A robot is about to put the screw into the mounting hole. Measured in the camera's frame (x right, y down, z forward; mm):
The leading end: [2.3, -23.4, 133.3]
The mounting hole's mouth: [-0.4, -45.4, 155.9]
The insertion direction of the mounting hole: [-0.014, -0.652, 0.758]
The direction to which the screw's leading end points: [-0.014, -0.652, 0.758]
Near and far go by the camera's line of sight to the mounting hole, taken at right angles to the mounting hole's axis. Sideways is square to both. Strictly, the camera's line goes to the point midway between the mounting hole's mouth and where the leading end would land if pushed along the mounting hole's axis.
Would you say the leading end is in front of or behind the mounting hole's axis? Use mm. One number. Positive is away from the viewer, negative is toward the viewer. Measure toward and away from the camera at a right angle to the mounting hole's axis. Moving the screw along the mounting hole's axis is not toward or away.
2.0

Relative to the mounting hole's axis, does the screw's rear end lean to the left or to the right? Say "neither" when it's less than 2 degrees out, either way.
neither

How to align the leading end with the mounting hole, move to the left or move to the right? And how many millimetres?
2.1 mm left
